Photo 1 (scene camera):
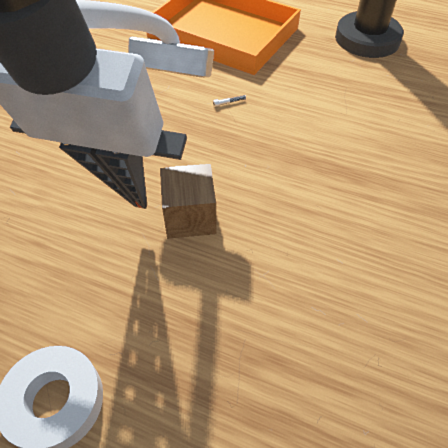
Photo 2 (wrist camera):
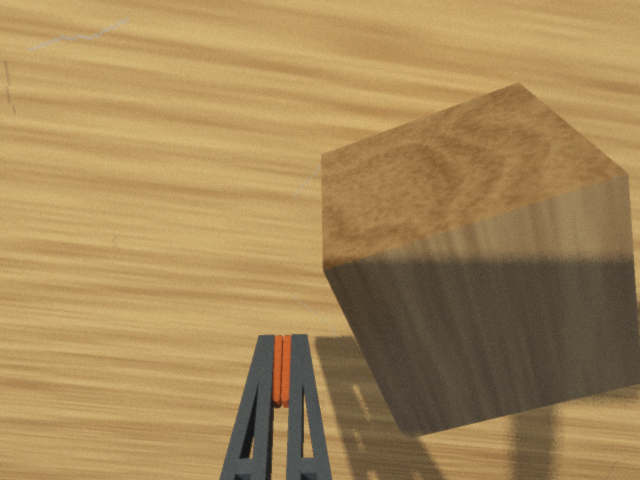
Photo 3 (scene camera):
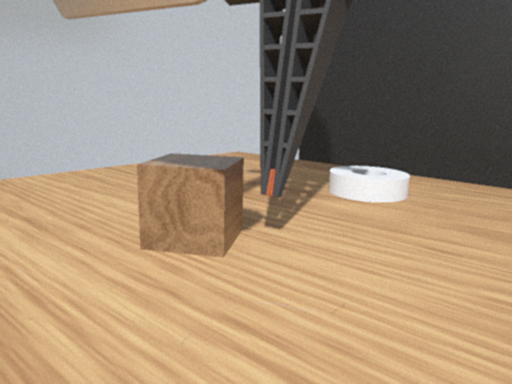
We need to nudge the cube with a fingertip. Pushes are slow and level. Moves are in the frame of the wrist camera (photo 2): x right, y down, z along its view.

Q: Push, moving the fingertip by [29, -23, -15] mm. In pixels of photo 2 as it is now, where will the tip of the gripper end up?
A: [426, 235]

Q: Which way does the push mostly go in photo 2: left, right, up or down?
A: right

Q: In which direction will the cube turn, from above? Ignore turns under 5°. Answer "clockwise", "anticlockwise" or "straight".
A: clockwise
